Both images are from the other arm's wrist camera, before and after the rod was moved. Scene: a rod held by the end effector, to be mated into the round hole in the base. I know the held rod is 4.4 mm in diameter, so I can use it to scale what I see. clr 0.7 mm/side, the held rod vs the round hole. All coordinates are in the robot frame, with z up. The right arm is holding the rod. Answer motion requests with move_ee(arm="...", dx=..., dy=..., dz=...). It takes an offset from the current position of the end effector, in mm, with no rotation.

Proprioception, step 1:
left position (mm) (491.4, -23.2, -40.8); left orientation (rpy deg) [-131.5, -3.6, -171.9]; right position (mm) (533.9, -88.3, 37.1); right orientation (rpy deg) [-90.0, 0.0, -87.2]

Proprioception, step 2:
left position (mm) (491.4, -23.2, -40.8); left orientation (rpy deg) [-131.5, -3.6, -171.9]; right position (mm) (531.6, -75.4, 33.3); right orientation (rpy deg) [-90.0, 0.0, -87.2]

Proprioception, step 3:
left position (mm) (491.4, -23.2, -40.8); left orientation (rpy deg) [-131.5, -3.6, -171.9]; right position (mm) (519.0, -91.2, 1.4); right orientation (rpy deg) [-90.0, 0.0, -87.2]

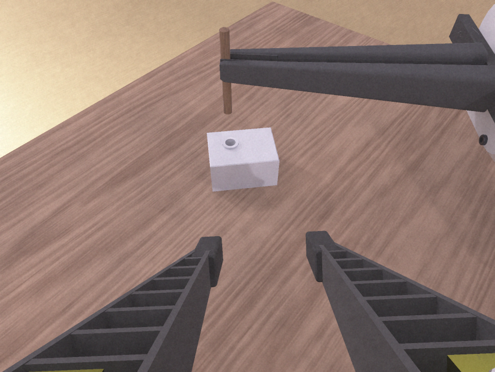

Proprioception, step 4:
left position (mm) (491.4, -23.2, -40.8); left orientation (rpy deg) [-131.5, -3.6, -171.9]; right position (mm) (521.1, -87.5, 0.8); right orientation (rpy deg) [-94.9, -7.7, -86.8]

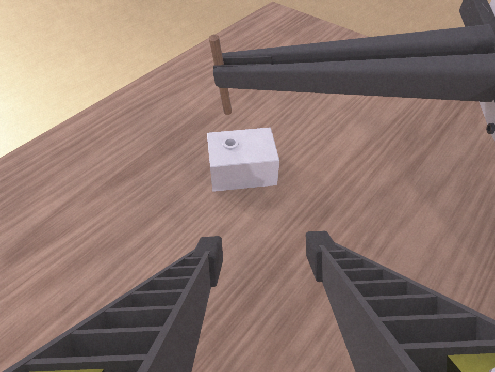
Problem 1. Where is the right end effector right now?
(521.1, -87.5, 0.8)

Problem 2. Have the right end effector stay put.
move_ee(arm="right", dx=0.0, dy=0.0, dz=0.0)
